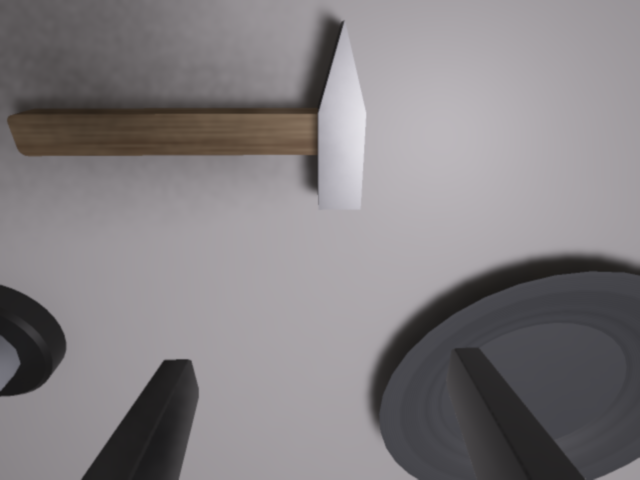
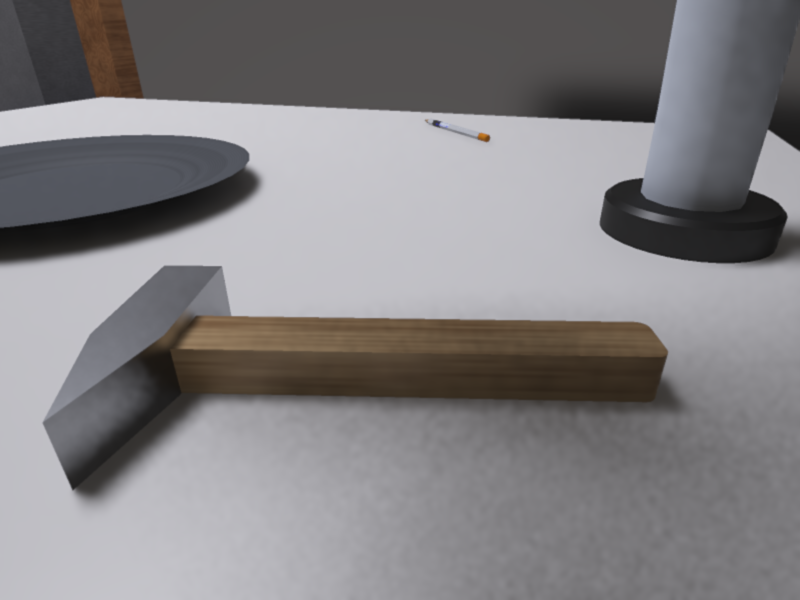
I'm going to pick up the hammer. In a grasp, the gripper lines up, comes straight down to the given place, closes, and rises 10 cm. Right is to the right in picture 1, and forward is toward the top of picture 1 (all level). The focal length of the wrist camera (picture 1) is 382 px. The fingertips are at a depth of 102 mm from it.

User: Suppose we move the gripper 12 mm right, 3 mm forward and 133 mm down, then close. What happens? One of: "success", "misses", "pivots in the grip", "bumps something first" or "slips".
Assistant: success
